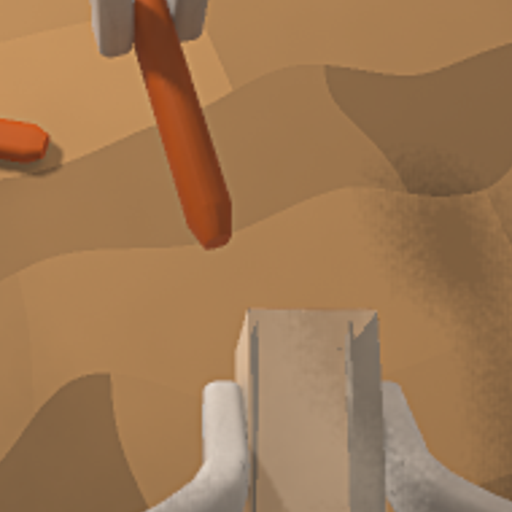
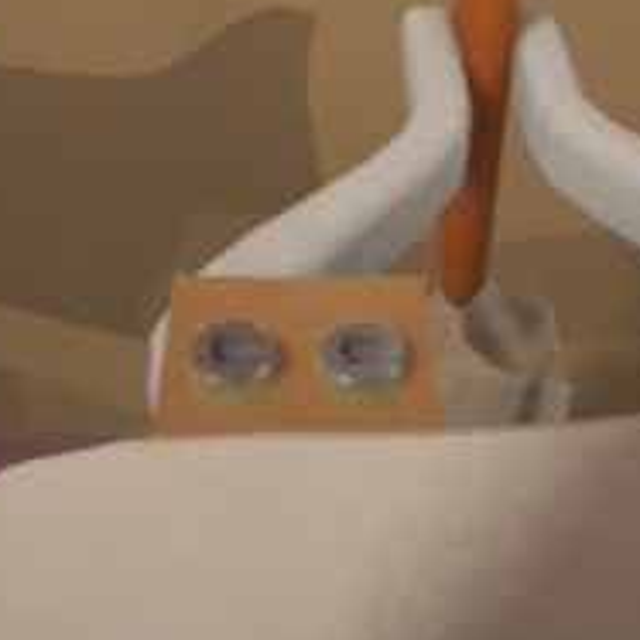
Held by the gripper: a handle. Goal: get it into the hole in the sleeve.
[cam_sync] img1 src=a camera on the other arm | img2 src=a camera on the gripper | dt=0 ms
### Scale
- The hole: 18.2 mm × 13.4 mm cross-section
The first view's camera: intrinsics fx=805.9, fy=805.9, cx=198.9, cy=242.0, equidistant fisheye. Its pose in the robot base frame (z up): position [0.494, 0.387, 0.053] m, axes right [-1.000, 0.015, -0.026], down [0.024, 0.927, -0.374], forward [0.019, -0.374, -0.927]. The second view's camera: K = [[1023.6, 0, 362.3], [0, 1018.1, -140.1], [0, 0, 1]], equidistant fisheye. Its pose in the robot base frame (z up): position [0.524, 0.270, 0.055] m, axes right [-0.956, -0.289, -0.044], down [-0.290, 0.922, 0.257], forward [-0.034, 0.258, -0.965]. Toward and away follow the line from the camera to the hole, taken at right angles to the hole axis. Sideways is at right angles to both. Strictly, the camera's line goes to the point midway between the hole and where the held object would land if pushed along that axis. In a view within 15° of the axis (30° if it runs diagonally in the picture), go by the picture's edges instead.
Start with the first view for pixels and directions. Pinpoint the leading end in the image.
(217, 242)

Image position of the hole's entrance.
(300, 331)

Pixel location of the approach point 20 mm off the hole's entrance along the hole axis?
(296, 200)

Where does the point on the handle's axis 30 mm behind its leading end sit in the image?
(158, 51)

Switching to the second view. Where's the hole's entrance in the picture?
(507, 329)

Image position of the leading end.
(457, 288)

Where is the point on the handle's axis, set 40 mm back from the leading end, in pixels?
(484, 19)

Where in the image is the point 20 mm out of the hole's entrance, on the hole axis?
(565, 218)

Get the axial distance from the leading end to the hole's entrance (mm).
10.3 mm

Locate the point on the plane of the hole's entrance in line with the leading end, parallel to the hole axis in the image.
(428, 345)

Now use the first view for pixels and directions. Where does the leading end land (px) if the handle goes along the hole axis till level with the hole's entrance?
(217, 315)

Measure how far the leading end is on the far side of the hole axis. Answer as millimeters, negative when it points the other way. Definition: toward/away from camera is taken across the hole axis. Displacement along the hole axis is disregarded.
-7.9

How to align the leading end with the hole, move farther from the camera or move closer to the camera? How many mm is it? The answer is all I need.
farther, 7.9 mm

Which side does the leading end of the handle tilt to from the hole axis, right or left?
right

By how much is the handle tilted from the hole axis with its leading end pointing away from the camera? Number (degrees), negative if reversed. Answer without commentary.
9

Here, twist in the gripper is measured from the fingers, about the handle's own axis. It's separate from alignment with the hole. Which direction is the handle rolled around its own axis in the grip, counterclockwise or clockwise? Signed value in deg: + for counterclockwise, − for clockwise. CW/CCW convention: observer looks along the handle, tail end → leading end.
0

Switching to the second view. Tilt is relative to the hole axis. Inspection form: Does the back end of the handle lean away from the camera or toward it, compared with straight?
The back end leans 13° toward the camera.

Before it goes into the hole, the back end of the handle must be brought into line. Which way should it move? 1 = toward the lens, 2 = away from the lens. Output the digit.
2

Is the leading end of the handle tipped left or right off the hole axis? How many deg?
right, 13°

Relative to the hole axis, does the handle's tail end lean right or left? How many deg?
left, 13°
